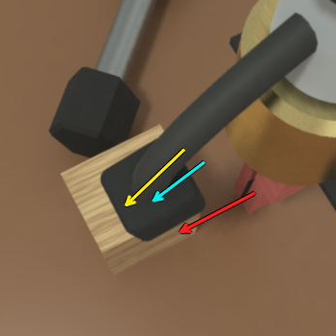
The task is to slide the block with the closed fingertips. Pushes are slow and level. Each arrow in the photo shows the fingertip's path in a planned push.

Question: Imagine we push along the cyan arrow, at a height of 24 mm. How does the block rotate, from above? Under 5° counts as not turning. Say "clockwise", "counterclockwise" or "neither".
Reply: neither
